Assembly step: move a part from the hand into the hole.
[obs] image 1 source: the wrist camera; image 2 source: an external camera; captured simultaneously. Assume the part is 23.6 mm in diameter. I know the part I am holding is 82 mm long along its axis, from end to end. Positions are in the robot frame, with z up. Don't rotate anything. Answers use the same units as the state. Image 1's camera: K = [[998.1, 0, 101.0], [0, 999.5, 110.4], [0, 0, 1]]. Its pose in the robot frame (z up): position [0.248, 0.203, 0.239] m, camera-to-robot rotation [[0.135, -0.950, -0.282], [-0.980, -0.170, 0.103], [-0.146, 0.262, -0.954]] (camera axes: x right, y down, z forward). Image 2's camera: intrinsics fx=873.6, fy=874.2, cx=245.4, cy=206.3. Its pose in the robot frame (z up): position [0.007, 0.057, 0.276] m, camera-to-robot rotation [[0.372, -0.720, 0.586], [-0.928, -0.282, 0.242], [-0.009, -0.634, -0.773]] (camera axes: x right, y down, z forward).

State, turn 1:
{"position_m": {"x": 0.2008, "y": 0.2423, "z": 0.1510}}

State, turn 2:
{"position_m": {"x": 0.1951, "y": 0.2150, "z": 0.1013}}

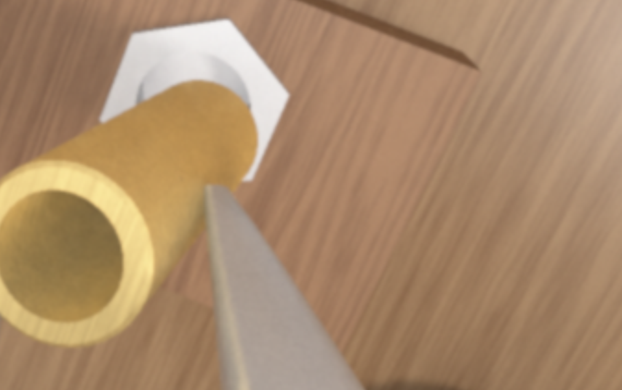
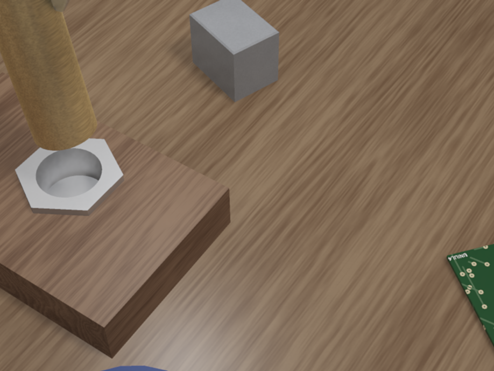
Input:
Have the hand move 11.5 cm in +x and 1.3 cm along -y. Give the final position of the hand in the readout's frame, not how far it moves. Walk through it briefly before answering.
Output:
Now at {"x": 0.1951, "y": 0.2150, "z": 0.1013}
Move by {"x": 0.1150, "y": -0.0130, "z": 0.0000}
x: 0.1951 + 0.1150 = 0.3101
y: 0.2150 - 0.0130 = 0.2020
z: 0.1013 + 0.0000 = 0.1013
So: {"x": 0.3101, "y": 0.2020, "z": 0.1013}
